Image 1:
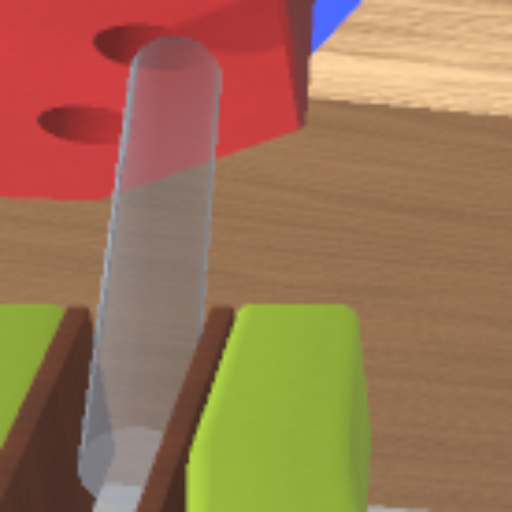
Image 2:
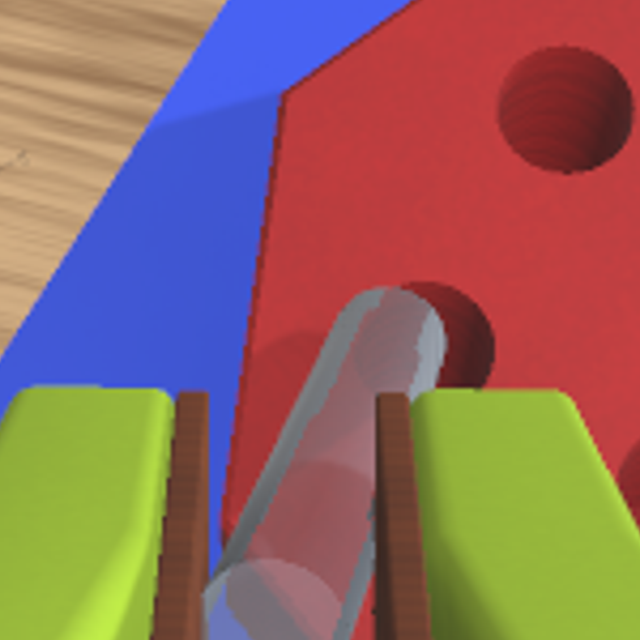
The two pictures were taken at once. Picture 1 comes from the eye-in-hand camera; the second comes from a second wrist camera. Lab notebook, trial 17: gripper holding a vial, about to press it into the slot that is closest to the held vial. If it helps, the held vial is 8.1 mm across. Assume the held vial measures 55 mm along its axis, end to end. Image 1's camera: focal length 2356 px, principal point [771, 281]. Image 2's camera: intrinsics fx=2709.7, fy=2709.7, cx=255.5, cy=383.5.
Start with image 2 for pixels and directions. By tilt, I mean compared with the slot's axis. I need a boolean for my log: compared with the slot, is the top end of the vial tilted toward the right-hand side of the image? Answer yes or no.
no
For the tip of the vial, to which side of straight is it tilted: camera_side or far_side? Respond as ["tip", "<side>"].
["tip", "far_side"]
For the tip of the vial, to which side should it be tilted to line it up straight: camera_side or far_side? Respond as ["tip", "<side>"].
["tip", "camera_side"]
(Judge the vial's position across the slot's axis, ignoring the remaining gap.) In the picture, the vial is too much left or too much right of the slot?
Too much left
